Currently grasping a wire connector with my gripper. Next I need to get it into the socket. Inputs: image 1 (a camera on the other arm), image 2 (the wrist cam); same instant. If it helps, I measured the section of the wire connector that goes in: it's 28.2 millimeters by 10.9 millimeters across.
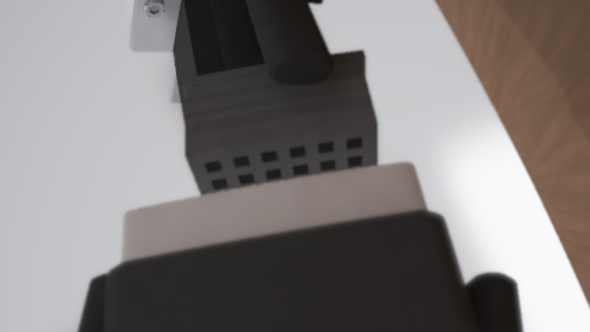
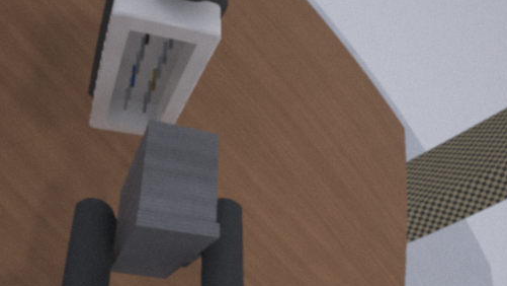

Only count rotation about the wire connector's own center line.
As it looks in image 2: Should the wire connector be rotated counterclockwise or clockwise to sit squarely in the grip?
counterclockwise
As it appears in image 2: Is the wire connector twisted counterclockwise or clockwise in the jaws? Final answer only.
clockwise
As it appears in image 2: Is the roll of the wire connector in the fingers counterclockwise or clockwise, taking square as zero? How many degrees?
clockwise, 21°
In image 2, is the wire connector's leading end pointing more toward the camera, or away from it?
away
